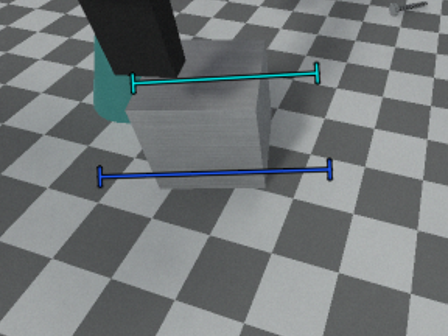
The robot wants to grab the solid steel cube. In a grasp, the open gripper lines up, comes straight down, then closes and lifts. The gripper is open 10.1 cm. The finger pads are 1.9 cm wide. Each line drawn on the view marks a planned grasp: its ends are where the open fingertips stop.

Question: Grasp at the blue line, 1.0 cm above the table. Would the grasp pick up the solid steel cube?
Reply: Yes
